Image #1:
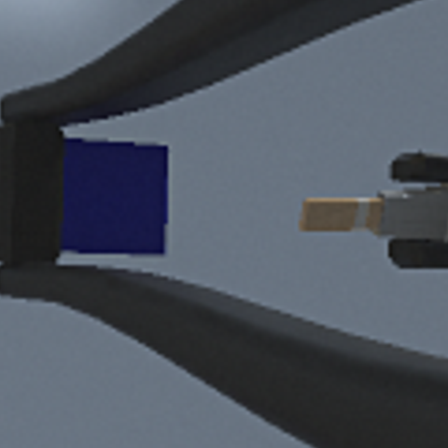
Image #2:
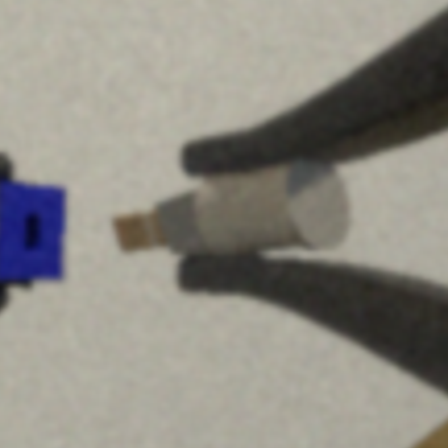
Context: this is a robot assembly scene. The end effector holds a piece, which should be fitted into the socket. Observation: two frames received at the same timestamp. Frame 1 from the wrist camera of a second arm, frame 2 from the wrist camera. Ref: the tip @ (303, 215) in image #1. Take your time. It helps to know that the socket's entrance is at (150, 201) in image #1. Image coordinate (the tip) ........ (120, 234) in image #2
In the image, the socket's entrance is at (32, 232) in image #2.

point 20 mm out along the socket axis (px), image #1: (273, 208)
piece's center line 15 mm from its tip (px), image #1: (382, 214)
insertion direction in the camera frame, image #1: [-0.96, -0.03, -0.28]
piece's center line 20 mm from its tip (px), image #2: (192, 222)
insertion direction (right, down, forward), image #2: [-0.40, -0.02, 0.92]
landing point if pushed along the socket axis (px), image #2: (45, 236)
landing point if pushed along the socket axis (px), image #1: (143, 206)

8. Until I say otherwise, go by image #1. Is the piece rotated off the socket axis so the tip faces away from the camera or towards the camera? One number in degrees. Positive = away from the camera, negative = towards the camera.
0

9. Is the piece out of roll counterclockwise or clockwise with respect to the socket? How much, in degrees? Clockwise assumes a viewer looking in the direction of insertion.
Can't tell exactly from this view: probably between 2 degrees clockwise and 29 degrees counterclockwise. I'd look again from closer, or from another side.

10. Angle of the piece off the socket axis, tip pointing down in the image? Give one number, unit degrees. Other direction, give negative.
3

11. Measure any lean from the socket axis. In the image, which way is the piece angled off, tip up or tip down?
Tip down

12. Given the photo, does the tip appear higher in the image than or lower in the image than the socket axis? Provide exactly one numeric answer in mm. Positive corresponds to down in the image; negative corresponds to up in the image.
0.7

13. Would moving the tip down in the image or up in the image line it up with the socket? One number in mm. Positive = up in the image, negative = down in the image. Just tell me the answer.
0.7

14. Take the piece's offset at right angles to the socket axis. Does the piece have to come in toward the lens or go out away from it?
in

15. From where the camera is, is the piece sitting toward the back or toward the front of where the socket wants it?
back

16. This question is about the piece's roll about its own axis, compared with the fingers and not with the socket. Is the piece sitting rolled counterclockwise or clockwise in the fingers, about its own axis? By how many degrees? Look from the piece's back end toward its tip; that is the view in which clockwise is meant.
Can't tell exactly from this view: probably between 2 degrees clockwise and 29 degrees counterclockwise. A closer look or another angle would help.
